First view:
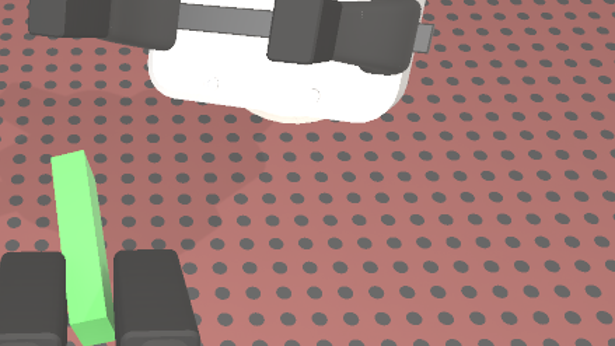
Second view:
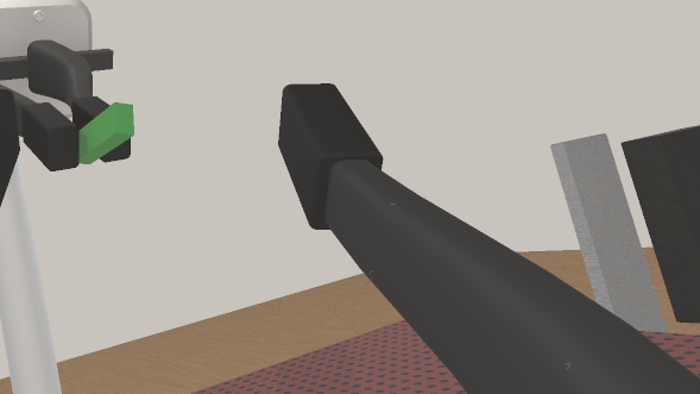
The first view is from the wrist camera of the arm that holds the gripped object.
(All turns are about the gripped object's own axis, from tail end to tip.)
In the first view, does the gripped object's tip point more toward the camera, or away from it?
Away
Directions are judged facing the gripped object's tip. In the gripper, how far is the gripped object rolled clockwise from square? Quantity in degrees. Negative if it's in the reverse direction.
+13
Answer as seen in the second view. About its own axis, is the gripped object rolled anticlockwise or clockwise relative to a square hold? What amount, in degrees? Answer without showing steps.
13° clockwise
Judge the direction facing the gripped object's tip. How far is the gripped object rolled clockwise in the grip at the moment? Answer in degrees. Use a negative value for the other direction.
+13
